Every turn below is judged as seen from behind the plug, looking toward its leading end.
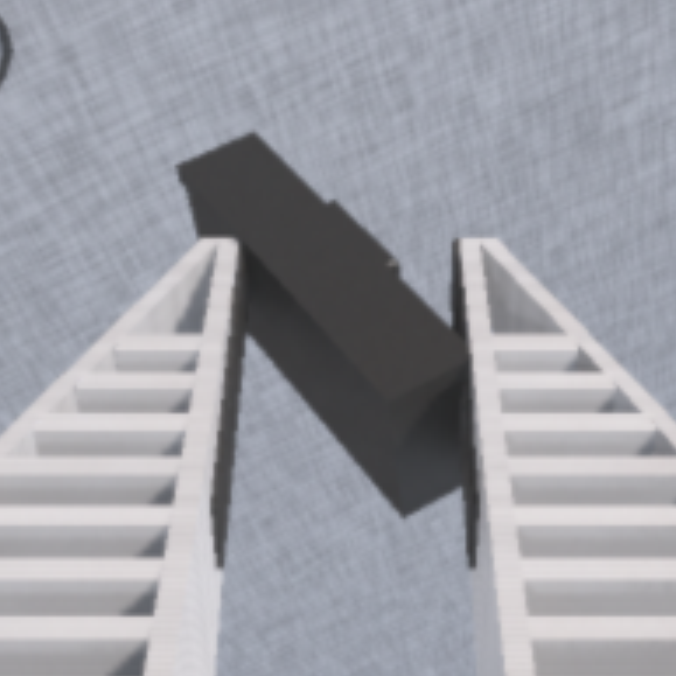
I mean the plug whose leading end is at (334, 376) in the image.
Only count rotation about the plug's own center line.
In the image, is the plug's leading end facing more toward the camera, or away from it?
Away
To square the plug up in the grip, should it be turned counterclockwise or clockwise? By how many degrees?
31 degrees clockwise
